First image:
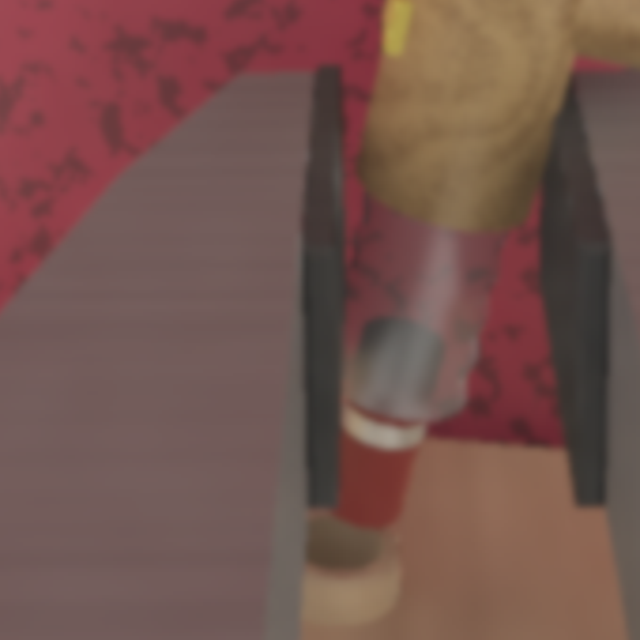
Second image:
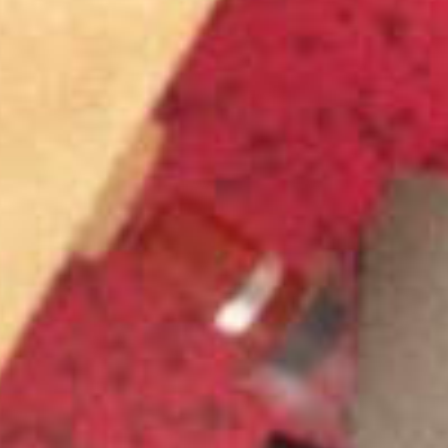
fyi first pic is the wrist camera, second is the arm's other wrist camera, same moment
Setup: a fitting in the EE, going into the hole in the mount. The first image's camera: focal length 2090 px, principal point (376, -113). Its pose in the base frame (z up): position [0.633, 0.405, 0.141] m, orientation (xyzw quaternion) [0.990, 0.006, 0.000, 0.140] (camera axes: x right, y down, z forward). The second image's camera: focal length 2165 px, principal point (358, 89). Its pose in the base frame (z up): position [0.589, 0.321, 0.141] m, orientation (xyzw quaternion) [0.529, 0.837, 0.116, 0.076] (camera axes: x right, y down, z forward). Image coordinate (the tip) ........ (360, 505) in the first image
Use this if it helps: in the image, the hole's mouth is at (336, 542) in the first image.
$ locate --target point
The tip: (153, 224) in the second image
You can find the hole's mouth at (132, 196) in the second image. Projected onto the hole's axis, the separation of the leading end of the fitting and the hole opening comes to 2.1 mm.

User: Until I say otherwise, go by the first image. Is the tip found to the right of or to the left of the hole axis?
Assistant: right

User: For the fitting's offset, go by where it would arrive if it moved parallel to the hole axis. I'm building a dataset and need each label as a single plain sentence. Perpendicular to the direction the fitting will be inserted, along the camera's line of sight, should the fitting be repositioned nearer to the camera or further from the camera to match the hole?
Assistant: It should be repositioned nearer to the camera.

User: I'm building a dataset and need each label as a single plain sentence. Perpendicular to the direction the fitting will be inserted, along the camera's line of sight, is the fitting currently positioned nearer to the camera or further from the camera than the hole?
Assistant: It is positioned further from the camera.

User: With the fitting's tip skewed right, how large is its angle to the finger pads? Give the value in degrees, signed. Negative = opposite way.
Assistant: -14

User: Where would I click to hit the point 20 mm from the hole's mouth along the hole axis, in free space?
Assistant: (365, 265)

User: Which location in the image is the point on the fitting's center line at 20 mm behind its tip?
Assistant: (431, 234)

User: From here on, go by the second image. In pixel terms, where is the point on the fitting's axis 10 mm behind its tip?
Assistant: (288, 320)

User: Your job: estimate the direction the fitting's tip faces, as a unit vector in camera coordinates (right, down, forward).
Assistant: [-0.79, -0.59, -0.16]

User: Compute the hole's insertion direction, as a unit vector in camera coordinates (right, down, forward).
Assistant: [-0.86, -0.48, -0.14]

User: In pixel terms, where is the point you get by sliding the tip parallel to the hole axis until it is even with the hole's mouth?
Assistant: (123, 207)

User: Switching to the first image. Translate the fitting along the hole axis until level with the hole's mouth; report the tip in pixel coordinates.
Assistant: (357, 532)
